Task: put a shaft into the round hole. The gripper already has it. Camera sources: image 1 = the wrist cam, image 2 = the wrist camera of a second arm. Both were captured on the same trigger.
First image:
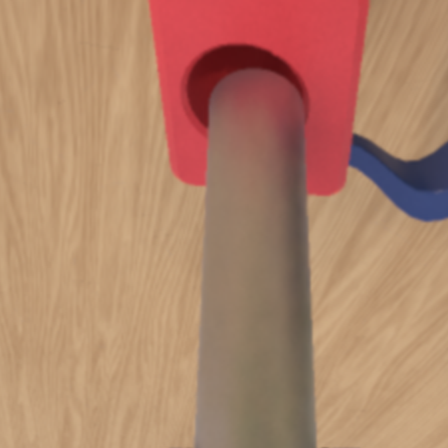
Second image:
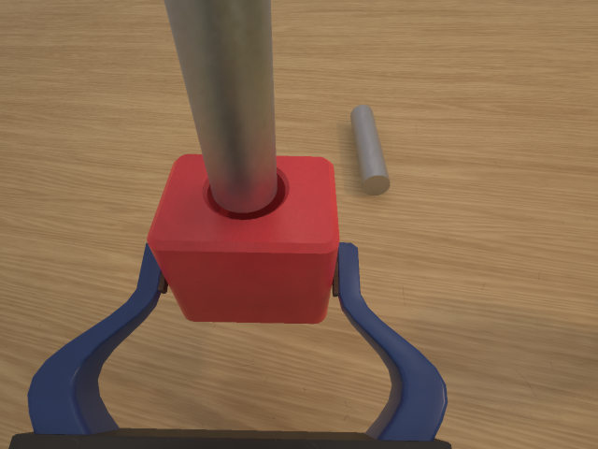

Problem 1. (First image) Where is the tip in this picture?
(257, 111)
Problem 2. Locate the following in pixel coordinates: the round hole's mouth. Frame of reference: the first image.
(245, 102)
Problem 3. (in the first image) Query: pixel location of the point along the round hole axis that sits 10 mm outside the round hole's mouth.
(242, 135)
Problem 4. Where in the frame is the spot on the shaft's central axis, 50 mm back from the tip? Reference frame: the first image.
(256, 300)
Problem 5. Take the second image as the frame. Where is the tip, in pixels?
(244, 187)
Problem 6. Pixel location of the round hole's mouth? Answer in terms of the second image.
(246, 187)
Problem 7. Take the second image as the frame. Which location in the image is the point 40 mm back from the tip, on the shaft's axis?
(227, 60)
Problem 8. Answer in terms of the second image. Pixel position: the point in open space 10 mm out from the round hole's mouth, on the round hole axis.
(243, 162)
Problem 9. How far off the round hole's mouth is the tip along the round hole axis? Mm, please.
2.4 mm
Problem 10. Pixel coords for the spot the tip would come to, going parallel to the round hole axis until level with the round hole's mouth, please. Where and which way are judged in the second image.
(245, 193)
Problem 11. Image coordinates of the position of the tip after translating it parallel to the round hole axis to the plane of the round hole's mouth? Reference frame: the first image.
(257, 103)
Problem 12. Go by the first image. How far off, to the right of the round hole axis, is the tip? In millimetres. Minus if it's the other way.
2.6
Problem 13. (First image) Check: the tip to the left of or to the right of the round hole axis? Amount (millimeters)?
Right, 2.6 mm
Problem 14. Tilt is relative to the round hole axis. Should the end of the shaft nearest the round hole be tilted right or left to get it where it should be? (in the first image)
right
